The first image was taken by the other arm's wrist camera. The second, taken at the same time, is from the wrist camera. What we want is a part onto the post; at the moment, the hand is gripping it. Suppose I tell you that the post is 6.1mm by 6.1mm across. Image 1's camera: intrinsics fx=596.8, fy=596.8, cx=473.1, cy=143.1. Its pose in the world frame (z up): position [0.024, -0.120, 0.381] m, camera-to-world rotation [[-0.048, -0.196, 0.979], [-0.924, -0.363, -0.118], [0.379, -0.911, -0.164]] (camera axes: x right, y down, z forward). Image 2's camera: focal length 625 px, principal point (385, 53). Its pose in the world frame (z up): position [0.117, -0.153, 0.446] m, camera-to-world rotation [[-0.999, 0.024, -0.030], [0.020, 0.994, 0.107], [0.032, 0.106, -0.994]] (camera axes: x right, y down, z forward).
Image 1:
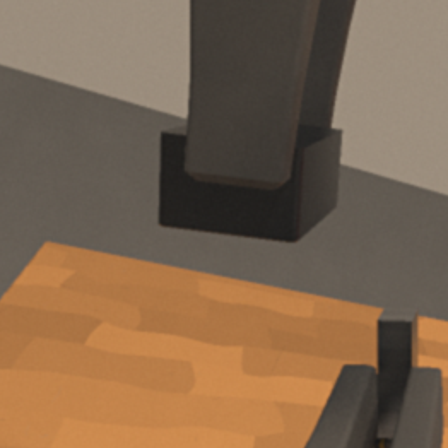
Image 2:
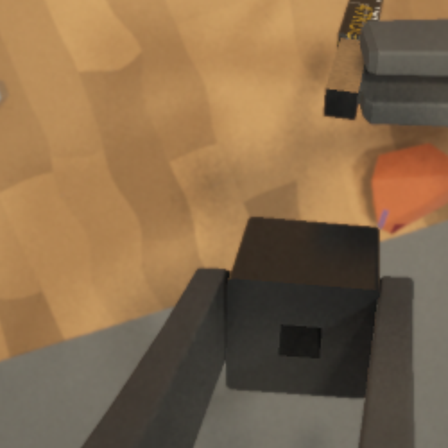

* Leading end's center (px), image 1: (256, 215)
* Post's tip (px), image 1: (398, 314)
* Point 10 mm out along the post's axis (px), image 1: (398, 258)
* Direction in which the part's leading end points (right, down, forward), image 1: [-0.11, 0.98, 0.16]
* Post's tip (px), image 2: (340, 104)
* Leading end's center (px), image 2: (310, 273)
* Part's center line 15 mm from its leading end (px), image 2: (300, 339)
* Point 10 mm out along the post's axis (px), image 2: (332, 135)
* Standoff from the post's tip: 16.8 mm
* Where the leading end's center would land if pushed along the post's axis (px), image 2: (325, 210)
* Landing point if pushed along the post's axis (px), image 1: (258, 306)
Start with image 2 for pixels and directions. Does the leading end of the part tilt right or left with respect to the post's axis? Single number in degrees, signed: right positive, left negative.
-3
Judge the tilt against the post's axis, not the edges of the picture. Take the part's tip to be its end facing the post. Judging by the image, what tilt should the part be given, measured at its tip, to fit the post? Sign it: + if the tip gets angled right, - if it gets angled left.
3°
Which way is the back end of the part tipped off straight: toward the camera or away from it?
The back end is tipped toward the camera.
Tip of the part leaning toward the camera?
No
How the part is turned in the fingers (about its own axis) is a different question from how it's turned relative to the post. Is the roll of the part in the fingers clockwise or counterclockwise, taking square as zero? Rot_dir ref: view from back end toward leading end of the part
Clockwise
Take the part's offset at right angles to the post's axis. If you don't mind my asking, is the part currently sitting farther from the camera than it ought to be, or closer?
farther
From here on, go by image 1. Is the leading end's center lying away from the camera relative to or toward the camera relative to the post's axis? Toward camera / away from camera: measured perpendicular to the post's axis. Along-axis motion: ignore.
Away
